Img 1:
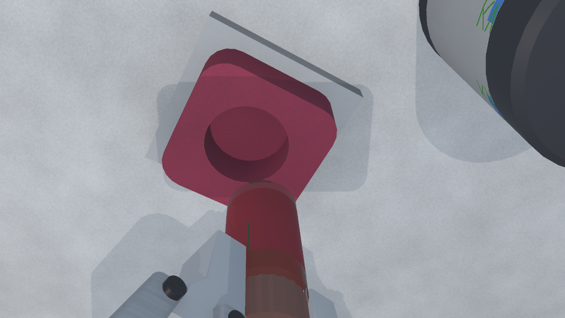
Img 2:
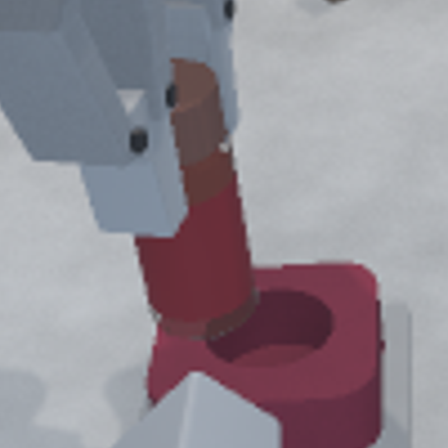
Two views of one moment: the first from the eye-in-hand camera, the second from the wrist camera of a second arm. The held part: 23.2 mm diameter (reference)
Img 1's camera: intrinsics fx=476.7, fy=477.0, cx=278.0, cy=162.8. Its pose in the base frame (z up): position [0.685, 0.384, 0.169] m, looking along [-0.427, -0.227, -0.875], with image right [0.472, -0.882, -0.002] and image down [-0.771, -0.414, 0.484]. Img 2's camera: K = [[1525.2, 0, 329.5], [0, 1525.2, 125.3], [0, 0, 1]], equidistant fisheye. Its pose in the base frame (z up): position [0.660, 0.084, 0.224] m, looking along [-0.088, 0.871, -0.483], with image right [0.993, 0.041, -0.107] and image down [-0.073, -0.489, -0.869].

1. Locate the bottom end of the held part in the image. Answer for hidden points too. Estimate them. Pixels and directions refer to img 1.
x=261, y=205
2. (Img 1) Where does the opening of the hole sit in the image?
x=246, y=145
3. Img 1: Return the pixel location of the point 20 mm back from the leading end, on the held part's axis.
x=263, y=244
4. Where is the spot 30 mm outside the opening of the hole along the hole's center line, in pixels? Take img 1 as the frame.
x=240, y=191
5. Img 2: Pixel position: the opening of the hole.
x=269, y=327
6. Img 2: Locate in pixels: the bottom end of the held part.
x=205, y=310
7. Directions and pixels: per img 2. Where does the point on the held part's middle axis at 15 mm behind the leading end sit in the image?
x=194, y=255
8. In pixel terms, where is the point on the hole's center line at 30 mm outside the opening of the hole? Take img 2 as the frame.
x=251, y=216
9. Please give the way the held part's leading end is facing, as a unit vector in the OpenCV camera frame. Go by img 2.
[0.11, 0.84, 0.53]
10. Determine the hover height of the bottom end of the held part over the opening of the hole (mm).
14.4
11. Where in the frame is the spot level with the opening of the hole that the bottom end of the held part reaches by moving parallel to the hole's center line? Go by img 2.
x=215, y=363
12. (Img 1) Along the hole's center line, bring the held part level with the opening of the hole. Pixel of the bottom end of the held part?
x=263, y=183
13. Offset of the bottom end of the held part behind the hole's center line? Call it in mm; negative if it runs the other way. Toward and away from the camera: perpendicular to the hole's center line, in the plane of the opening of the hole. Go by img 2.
-9.8
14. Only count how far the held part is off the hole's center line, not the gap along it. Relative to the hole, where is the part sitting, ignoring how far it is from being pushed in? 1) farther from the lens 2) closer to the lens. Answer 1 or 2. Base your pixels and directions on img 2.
2
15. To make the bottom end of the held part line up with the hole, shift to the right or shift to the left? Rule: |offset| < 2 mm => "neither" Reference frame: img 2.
right
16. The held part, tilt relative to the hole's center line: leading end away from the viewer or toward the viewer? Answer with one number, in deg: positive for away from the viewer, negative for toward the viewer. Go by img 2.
3
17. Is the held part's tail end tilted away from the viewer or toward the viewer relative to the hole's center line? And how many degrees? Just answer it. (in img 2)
3 deg toward
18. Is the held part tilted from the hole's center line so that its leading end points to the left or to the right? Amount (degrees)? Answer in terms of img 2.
0 deg
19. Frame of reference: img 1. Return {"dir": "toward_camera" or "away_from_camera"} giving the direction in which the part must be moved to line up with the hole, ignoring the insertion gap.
{"dir": "toward_camera"}
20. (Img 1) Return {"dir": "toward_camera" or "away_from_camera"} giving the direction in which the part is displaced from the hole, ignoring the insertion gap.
{"dir": "away_from_camera"}
